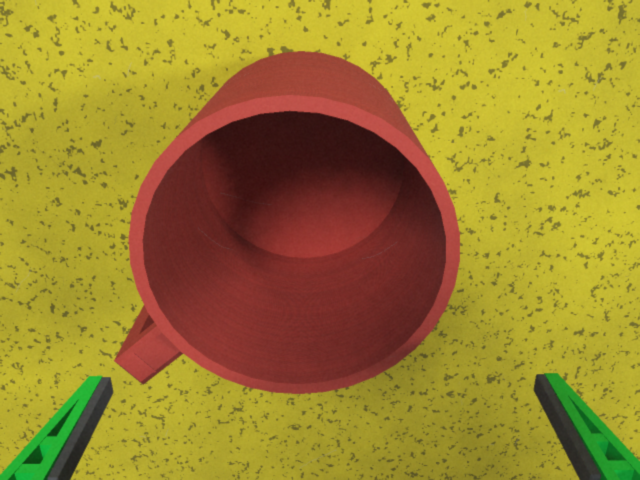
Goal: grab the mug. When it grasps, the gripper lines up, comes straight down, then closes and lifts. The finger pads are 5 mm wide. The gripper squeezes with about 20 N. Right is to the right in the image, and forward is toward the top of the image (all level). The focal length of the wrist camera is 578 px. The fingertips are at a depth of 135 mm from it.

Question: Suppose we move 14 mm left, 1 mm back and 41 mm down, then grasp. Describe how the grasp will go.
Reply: It's held firmly, and lifts cleanly.

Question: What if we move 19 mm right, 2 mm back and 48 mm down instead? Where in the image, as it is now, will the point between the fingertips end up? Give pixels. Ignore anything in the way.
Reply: (382, 288)

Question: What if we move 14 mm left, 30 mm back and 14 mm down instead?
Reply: (270, 439)
